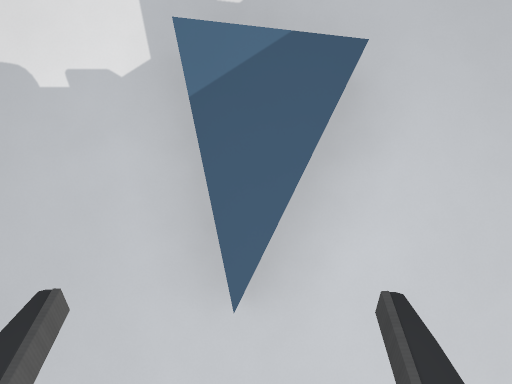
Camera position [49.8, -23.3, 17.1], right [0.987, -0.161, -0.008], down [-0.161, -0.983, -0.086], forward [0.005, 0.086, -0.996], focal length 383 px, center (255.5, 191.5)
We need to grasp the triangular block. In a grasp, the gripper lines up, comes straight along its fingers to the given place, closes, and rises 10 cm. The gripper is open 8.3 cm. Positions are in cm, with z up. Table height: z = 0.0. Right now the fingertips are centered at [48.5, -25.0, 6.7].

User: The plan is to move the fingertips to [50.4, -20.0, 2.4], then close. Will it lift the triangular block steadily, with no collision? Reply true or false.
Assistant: true
